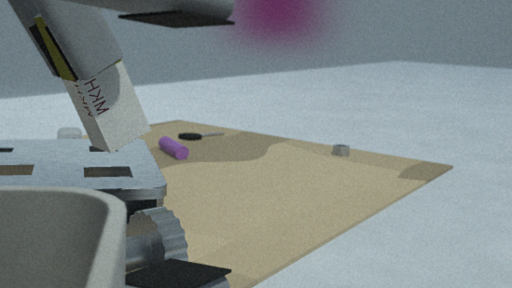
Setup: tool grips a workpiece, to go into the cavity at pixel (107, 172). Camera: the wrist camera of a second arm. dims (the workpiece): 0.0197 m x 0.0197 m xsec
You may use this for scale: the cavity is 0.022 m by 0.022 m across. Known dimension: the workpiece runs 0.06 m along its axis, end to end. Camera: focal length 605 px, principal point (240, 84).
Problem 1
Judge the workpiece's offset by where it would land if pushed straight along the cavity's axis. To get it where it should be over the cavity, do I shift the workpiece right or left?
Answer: left

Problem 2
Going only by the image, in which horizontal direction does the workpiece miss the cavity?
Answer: Rightward

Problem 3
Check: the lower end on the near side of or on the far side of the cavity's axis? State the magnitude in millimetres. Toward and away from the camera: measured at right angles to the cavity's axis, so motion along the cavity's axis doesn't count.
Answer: Near side, 29.9 mm

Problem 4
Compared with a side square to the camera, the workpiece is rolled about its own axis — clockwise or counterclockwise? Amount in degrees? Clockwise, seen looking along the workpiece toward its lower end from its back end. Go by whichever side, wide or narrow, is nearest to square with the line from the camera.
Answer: Counterclockwise, 18°

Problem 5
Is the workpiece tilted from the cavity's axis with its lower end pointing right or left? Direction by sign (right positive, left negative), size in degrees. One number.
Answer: 23

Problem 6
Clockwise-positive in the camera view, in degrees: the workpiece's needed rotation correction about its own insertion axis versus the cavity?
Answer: 20°

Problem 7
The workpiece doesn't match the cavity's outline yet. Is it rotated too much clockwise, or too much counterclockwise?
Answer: It's rotated too much counterclockwise.

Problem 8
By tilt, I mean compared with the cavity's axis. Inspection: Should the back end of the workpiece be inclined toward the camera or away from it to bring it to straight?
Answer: The back end should be inclined 8° away from the camera.
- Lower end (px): (121, 138)
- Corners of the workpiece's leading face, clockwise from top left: (92, 146), (131, 124), (151, 130), (111, 153)
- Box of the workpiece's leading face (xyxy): [92, 124, 151, 153]
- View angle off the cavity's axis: 76°
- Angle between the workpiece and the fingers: 6°

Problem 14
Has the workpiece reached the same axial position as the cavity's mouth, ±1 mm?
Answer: No
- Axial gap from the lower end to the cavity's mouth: 22.2 mm
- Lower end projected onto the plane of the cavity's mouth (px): (120, 189)
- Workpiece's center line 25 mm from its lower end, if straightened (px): (123, 79)
